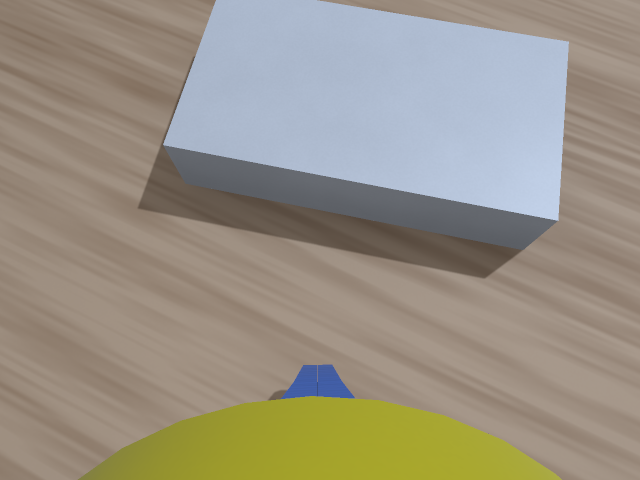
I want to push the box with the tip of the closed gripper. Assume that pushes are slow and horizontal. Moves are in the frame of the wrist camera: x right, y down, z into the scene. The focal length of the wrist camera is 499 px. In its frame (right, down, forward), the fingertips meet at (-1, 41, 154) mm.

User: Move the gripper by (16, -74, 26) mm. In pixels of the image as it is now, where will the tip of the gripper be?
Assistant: (363, 150)

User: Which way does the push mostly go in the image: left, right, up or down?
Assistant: up

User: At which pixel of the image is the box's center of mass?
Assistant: (370, 115)

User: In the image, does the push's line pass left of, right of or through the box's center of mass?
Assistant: Through it

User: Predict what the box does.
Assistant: It slides along with almost no turn.

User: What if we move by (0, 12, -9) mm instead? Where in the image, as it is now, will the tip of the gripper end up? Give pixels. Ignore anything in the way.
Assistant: (317, 422)
